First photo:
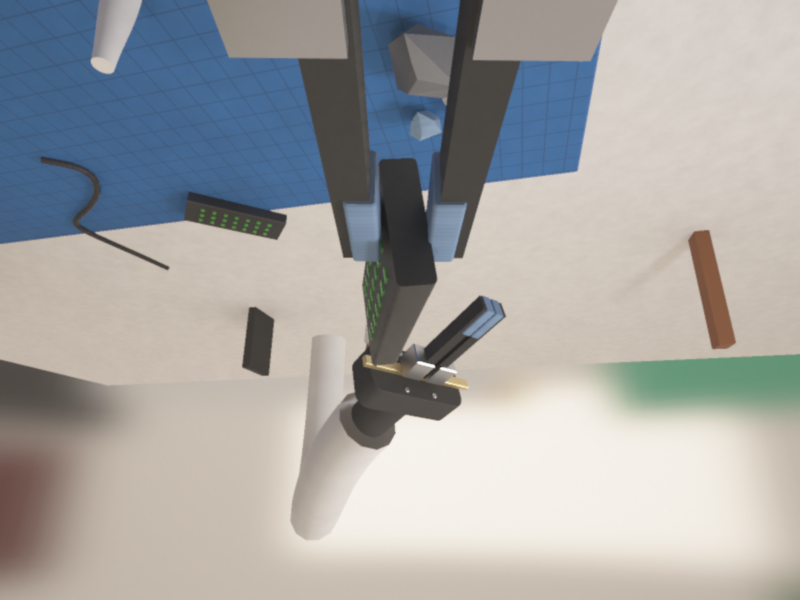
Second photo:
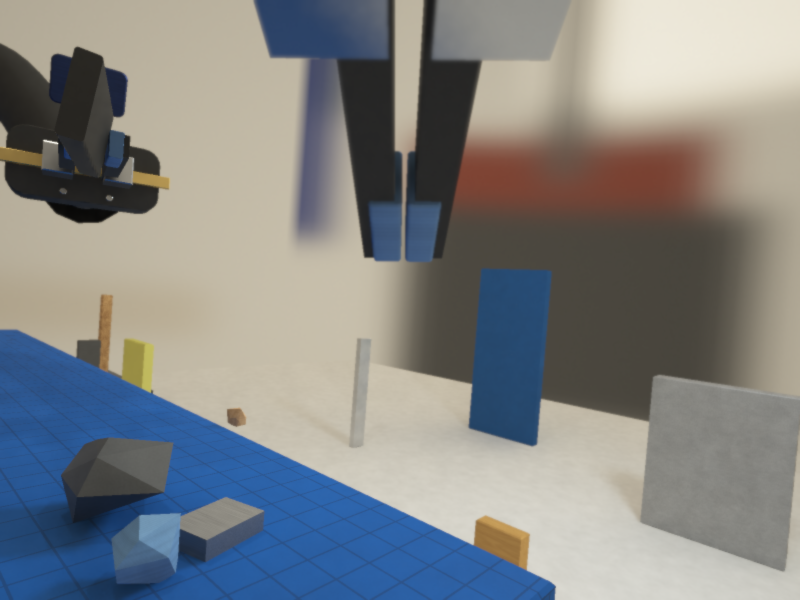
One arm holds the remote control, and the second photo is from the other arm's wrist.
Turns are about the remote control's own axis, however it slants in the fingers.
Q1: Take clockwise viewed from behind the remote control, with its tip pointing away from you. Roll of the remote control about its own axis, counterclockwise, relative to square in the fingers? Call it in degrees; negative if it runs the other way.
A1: +8

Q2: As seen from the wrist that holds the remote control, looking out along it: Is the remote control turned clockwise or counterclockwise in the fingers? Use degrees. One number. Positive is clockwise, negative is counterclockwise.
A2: -8

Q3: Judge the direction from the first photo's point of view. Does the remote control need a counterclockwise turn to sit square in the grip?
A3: No
